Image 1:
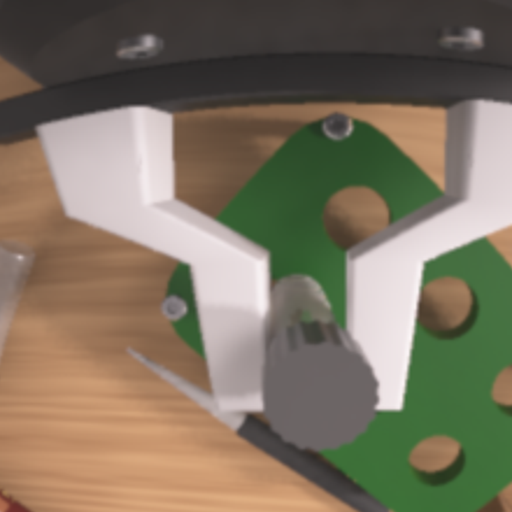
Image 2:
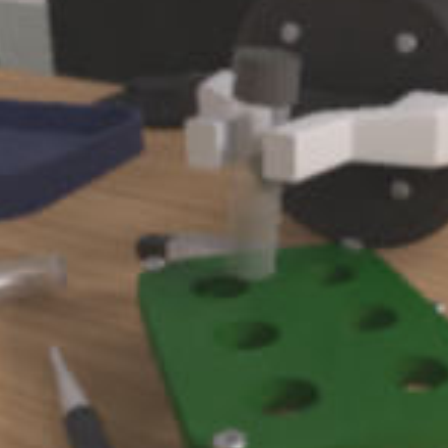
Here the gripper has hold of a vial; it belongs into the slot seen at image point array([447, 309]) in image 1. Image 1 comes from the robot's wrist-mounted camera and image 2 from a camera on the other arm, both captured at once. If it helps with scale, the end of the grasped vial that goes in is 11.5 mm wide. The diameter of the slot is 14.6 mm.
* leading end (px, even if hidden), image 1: (296, 300)
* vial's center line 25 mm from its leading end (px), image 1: (304, 334)
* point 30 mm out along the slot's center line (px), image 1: (481, 353)
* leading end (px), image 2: (249, 270)
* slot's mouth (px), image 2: (367, 317)
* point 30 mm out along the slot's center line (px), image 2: (369, 189)
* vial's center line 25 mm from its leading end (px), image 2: (257, 171)
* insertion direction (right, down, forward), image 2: [-0.03, 0.95, 0.32]
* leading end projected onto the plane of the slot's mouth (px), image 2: (249, 287)
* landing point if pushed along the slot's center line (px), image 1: (297, 295)

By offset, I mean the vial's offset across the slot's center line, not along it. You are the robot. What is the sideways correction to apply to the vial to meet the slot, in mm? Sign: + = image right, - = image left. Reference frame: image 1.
+32.9 mm
